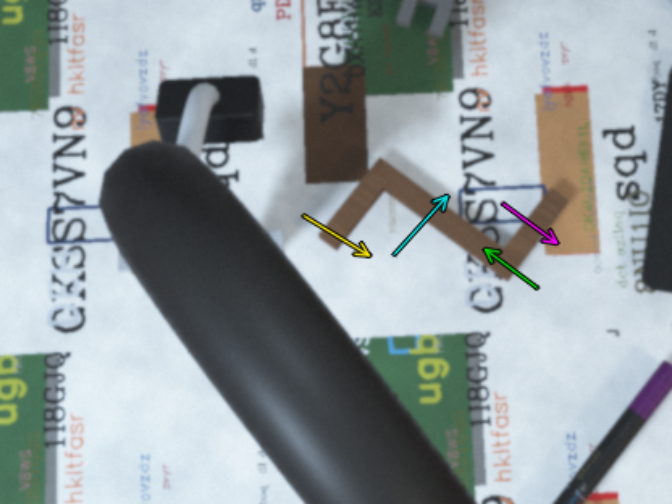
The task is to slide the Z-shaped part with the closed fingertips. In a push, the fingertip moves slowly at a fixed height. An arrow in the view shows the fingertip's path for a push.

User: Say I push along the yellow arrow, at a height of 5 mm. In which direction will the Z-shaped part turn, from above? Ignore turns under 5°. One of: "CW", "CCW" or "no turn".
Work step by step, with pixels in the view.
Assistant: The push goes from (304, 216) to (368, 255).
In the view, it goes mostly right.
The center of mass is at (443, 219).
The push's line passes below the center of mass.
Pushing right, below the center of mass, turns it counterclockwise.
Answer: CCW
